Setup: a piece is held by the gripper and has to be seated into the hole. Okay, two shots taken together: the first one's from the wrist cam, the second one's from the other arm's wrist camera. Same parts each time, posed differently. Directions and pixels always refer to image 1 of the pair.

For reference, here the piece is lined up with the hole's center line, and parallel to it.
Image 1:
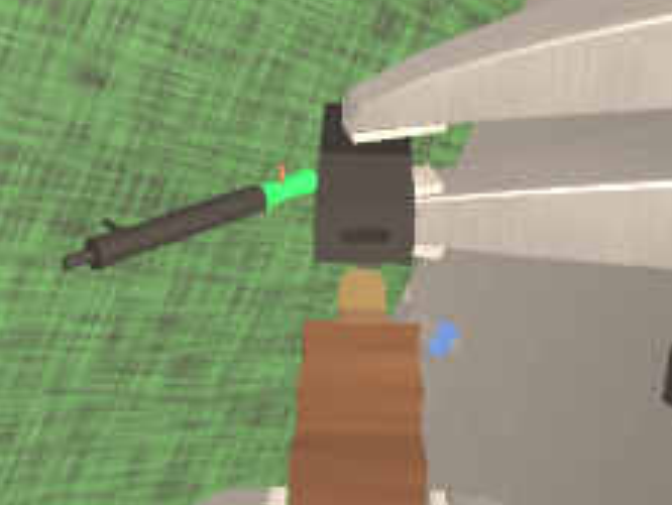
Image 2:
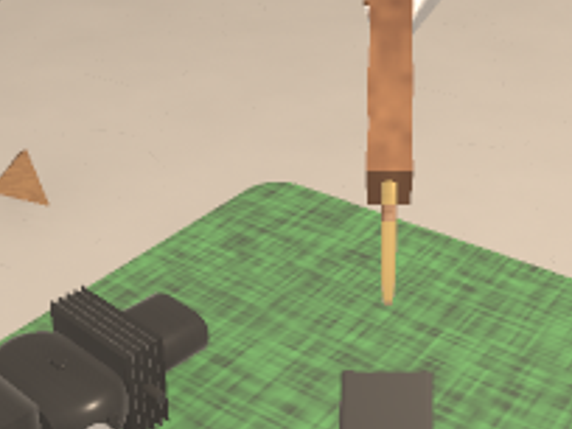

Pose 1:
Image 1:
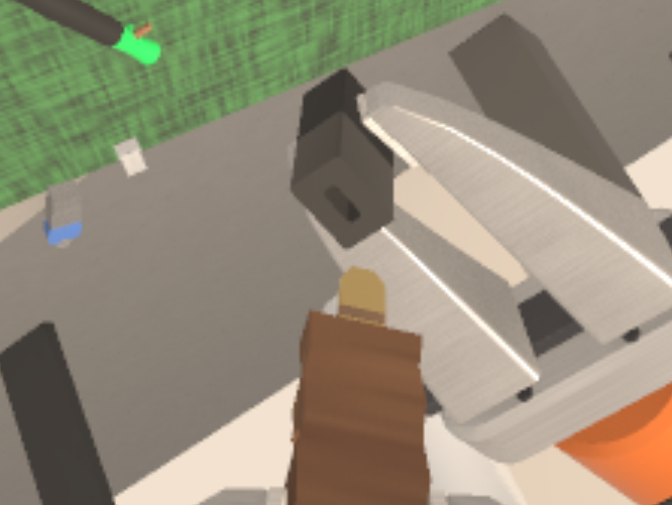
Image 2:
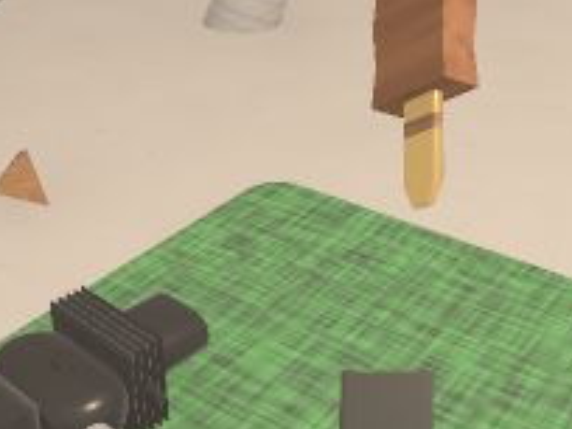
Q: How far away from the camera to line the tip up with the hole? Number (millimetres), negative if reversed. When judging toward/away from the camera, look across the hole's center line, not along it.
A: 3
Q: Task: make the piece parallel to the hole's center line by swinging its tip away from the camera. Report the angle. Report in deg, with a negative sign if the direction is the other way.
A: 0.0
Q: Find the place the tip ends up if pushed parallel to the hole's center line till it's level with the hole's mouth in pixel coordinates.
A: (364, 192)
